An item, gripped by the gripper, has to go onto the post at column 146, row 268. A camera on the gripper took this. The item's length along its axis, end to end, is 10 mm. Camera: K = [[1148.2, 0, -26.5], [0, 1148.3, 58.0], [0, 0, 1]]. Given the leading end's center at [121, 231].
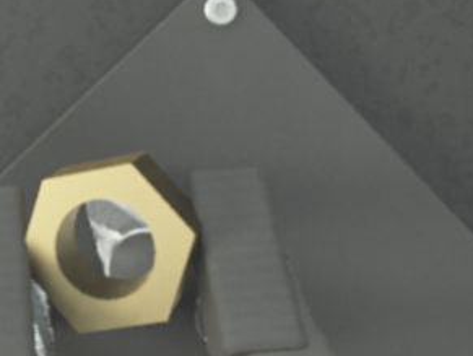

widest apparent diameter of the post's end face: 80 px
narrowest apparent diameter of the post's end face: 78 px
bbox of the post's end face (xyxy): [106, 229, 186, 307]
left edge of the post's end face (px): [106, 268]
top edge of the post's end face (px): [146, 229]
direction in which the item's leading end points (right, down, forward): [0.32, -0.08, 0.94]
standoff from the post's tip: 15.7 mm
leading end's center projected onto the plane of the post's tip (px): [110, 205]

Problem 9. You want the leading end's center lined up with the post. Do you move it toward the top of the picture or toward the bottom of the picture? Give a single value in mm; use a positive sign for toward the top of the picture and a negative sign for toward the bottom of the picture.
-9.2

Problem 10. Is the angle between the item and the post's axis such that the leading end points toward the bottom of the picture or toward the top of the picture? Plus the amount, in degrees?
0°
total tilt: 17°
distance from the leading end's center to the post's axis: 10.5 mm
